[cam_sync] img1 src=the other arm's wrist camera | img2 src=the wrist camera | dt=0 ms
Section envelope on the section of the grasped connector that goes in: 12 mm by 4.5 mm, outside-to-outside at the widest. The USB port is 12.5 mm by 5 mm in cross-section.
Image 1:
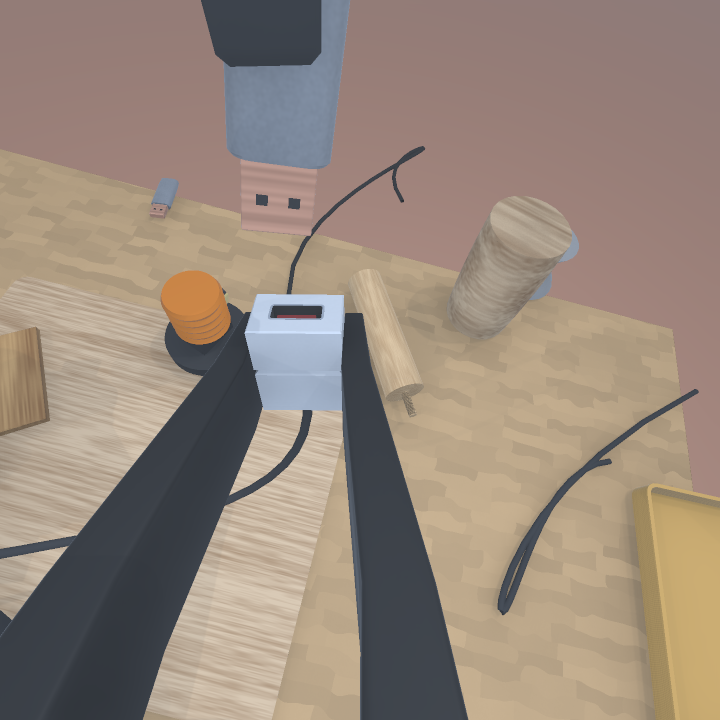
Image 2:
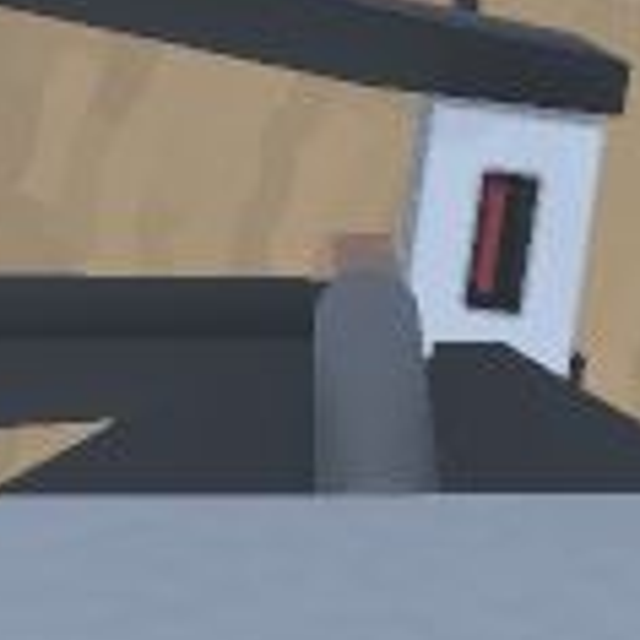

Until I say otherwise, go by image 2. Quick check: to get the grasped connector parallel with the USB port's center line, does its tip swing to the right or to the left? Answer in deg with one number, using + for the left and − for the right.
-1.3
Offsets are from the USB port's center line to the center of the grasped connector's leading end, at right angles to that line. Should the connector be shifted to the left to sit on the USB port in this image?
No
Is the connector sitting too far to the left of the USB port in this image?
Yes
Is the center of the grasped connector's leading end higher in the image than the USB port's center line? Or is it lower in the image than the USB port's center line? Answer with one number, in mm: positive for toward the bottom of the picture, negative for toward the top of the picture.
-0.9
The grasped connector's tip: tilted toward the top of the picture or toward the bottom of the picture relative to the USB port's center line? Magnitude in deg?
up, 9.9 degrees
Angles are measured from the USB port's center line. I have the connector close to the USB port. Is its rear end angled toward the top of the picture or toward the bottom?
Bottom
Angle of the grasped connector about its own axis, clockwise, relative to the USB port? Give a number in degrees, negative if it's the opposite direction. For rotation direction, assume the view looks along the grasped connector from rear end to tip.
-8.6
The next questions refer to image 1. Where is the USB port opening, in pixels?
[296, 311]
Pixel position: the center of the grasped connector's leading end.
[276, 227]
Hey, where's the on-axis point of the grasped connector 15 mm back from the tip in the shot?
[280, 137]
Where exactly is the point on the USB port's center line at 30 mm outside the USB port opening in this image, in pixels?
[281, 191]
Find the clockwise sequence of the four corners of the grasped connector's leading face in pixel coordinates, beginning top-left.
[242, 218], [309, 225], [311, 237], [241, 230]
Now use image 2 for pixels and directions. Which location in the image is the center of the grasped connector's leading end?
[364, 305]
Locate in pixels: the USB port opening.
[501, 242]
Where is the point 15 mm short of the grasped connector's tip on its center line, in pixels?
[368, 389]
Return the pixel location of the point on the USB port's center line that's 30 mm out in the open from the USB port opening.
[525, 322]
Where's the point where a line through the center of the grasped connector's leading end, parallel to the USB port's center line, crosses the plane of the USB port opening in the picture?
[364, 231]
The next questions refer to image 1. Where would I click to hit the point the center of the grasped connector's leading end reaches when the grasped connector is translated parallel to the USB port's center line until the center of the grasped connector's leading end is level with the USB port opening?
[293, 345]
